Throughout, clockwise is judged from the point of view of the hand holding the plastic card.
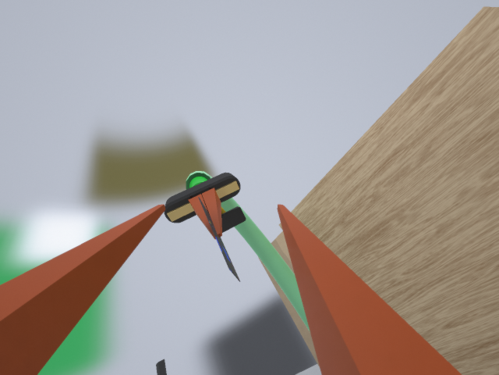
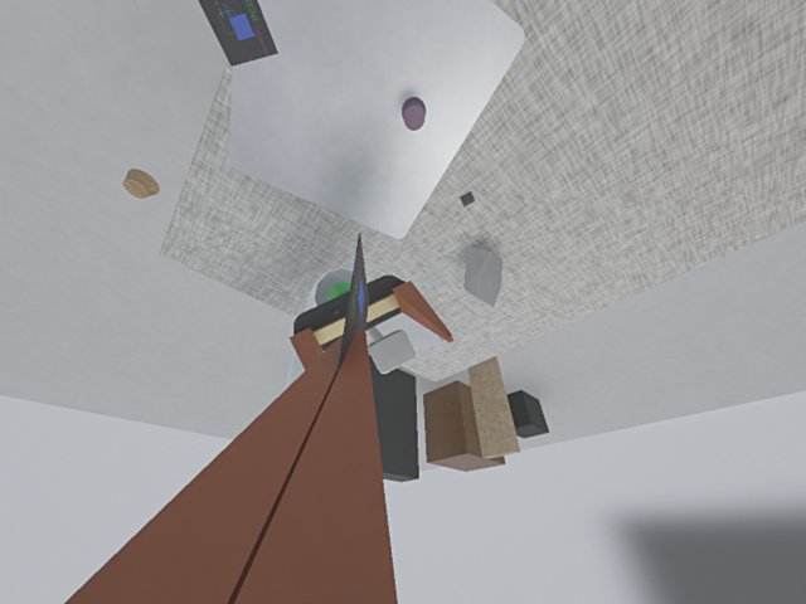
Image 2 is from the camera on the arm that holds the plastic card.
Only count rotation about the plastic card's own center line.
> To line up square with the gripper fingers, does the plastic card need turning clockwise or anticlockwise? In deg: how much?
Anticlockwise, 0.3 degrees
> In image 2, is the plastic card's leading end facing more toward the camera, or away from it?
Away
